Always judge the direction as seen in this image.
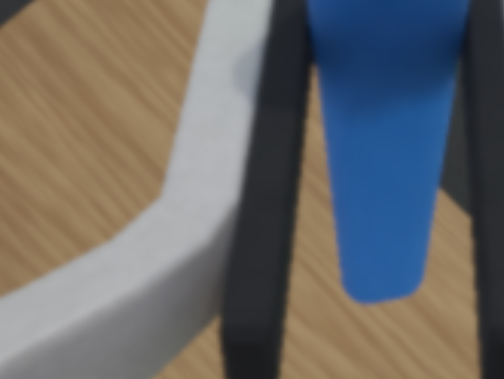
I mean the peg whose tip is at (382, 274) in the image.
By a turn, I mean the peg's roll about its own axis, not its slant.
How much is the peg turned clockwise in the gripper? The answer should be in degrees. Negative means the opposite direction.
-11
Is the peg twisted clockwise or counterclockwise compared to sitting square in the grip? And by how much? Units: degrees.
Counterclockwise, 11°
